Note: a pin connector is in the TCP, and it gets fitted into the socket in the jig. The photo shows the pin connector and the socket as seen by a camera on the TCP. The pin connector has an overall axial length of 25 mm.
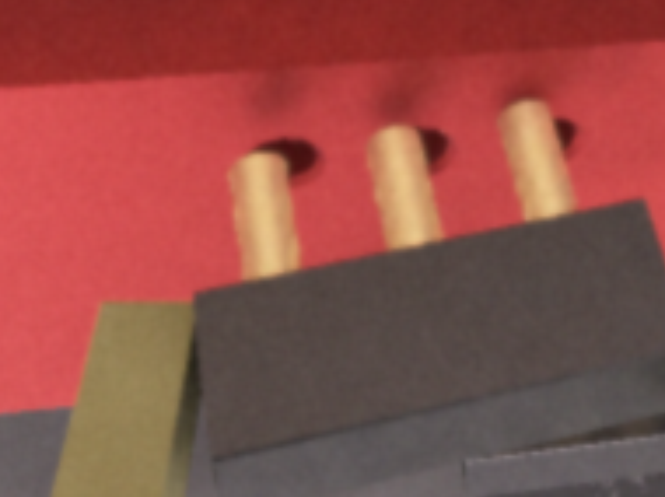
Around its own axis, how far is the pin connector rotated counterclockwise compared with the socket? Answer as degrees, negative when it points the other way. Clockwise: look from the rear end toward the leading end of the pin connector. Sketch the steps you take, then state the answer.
Across its leading end, its midline runs from (232, 172) to (545, 111)
Matched to the socket, that would run from (231, 171) to (545, 112)
So it's rolled about 1° counterclockwise
So: 1
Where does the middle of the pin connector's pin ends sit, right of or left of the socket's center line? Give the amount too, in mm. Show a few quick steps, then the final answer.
Leading end at (392, 141), socket at (416, 153)
Gap along the axis ≈ 2.0 mm
Pushed straight in, it lands at (390, 122)
Its miss has a component of 22.0 px left
Scale that way ≈ 11.07 px/mm
Offset = 22.0 / 11.07 = 2.0 mm
So: Left, 2.0 mm
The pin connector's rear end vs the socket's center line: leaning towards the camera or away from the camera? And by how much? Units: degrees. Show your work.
If it were straight, the pin connector would be seen about 53° from end-on
It's seen about 62° from end-on
Its rear end leans 62 - 53 = 9° away from the camera, so its leading end points towards the camera
So: Away, 9°
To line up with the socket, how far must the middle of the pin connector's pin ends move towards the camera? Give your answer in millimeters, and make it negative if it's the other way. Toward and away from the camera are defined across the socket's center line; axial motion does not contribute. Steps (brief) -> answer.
Leading end at (392, 141), socket at (416, 153)
Gap along the axis ≈ 2.0 mm
Pushed straight in, it lands at (390, 122)
Its miss has a component of 34.5 px towards the camera
Scale that way ≈ 6.91 px/mm
Offset = 34.5 / 6.91 = 5.0 mm
So: -5.0
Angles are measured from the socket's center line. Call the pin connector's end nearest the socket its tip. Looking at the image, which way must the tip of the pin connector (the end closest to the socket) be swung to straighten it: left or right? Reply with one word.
right
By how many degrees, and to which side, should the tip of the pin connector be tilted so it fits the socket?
6° to the right
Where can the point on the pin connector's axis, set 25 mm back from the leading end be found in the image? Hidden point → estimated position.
(457, 434)
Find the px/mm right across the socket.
10.9
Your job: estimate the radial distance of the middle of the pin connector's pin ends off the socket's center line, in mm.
5.4 mm
